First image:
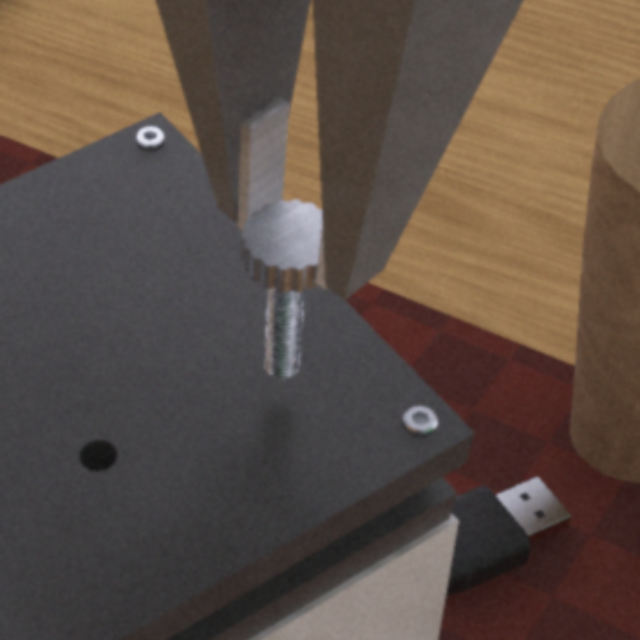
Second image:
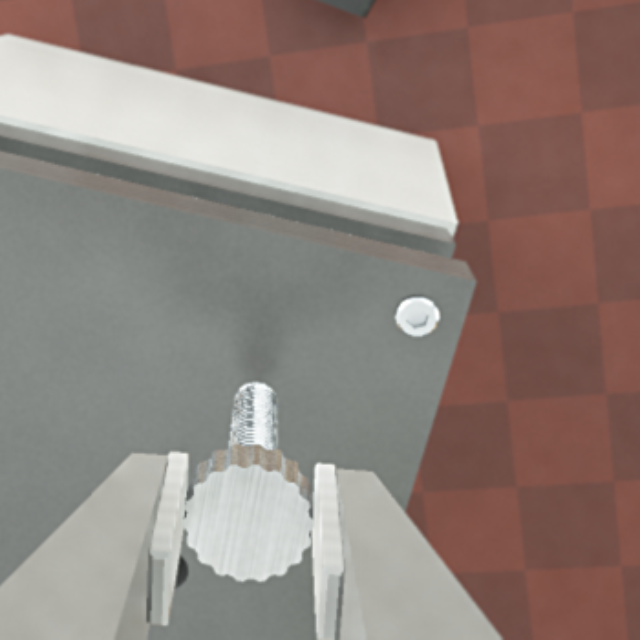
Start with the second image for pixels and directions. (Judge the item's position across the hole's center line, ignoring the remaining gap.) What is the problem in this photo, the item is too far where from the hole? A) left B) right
B

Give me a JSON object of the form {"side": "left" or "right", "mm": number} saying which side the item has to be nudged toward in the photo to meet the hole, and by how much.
{"side": "left", "mm": 7.9}

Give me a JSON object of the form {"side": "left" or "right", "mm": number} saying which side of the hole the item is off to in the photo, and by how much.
{"side": "right", "mm": 7.9}

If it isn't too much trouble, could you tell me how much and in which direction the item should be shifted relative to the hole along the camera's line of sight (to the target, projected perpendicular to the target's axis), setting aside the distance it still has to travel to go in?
27.1 mm away from the camera
